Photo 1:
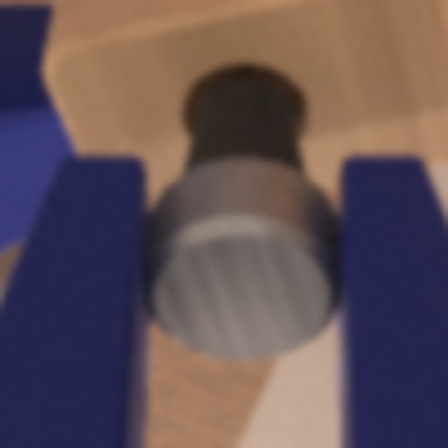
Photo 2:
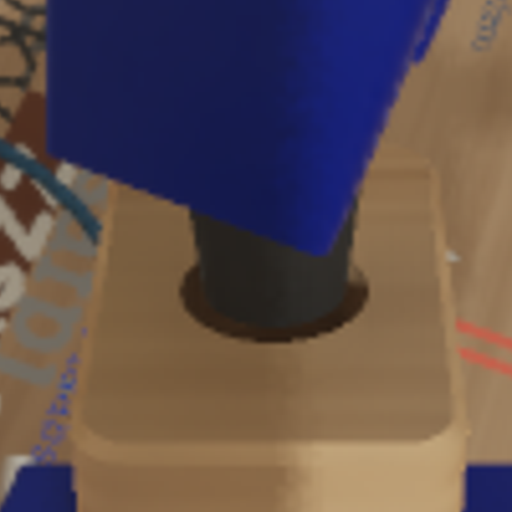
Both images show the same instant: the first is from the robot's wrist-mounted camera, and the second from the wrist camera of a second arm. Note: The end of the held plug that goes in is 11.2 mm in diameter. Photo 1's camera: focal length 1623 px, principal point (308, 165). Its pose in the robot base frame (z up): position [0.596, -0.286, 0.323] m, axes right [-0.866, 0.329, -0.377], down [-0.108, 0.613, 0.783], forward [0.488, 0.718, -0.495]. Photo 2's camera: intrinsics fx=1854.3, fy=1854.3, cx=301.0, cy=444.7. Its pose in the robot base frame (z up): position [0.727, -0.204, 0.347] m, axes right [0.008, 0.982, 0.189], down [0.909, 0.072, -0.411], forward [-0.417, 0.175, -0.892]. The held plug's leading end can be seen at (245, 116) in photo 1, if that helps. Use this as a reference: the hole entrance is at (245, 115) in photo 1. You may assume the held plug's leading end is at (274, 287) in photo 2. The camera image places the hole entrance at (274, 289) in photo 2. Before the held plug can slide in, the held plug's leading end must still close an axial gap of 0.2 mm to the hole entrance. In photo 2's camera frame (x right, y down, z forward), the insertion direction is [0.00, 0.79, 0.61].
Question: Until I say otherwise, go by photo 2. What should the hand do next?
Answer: It's lined up and straight, so slide it straight in.
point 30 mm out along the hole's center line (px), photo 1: (241, 359)
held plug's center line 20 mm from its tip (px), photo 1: (243, 269)
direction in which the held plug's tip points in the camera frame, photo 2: [0.00, 0.79, 0.61]
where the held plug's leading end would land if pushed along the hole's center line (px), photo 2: (274, 289)
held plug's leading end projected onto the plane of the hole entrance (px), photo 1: (245, 115)
